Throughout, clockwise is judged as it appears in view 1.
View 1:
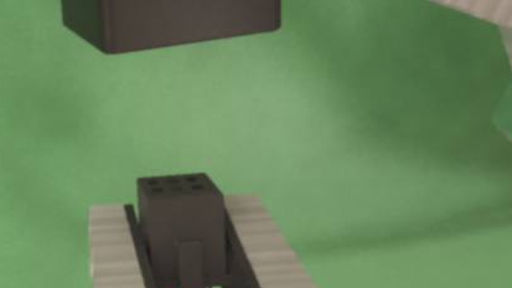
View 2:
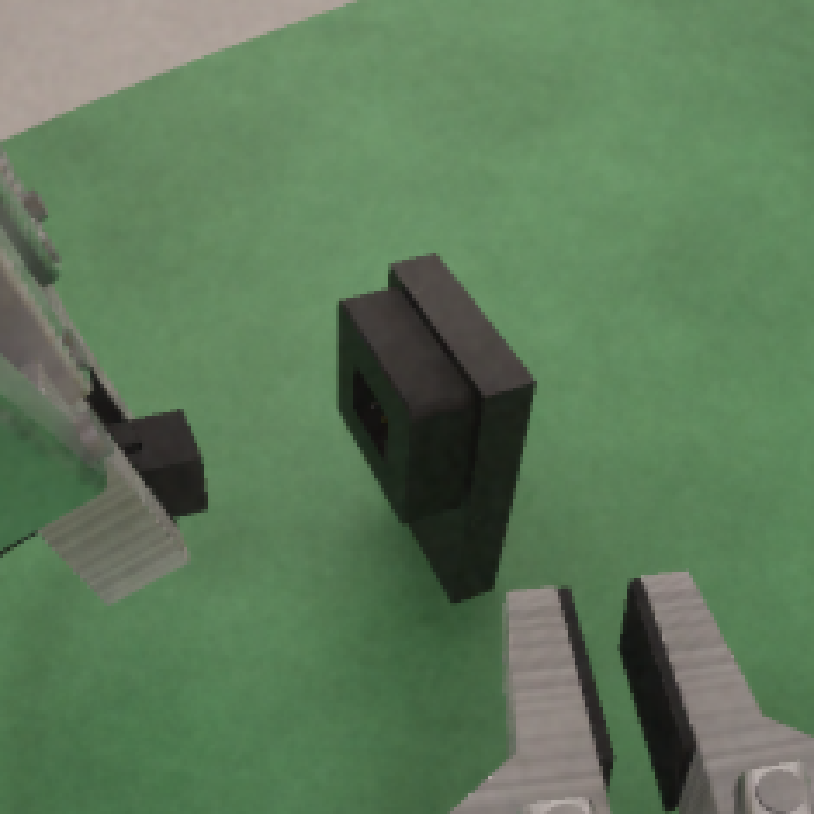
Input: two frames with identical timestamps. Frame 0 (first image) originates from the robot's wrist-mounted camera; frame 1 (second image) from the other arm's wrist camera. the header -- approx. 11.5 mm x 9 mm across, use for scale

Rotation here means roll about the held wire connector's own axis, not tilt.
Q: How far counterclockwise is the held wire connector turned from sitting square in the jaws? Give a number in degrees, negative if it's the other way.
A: 0

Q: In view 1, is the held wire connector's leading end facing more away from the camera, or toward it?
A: toward
